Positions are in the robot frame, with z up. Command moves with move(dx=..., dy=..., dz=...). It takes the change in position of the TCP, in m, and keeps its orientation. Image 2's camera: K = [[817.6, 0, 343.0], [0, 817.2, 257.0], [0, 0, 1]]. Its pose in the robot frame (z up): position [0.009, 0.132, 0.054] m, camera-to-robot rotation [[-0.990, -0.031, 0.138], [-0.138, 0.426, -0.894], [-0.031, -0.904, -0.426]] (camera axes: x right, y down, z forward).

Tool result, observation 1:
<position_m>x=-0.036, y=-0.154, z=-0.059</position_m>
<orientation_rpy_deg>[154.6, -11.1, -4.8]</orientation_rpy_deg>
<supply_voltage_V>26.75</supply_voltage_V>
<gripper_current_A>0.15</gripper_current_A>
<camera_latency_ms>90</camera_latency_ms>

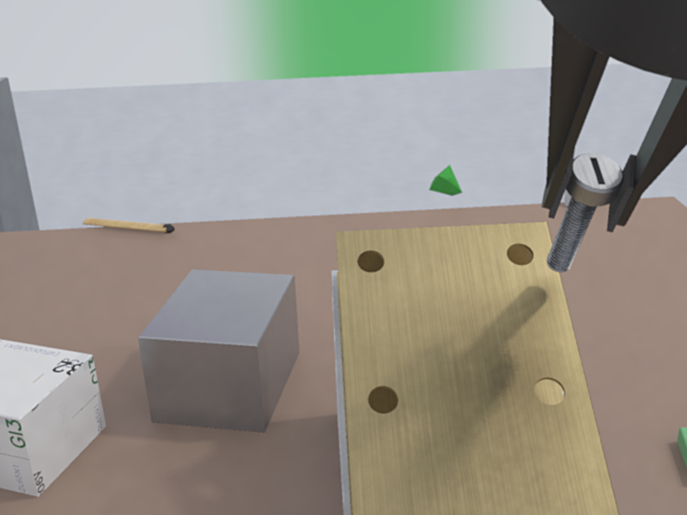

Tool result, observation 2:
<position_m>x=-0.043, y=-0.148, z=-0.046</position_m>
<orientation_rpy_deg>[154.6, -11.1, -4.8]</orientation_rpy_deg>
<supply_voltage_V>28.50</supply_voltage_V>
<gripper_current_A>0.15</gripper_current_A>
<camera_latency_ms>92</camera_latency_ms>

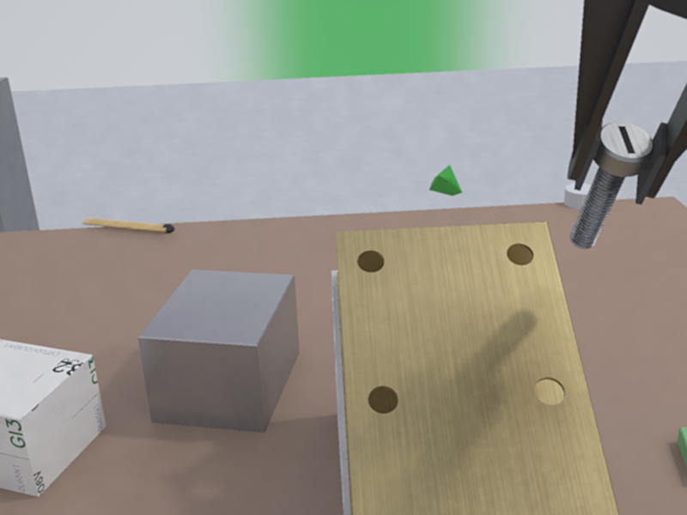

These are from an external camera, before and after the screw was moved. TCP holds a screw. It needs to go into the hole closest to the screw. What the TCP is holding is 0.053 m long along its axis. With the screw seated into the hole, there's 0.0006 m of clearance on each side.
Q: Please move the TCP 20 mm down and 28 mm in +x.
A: move(dx=0.028, dy=0.000, dz=-0.020)
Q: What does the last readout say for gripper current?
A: 0.15 A
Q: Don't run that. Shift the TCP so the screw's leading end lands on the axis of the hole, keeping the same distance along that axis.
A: move(dx=0.019, dy=-0.007, dz=0.006)
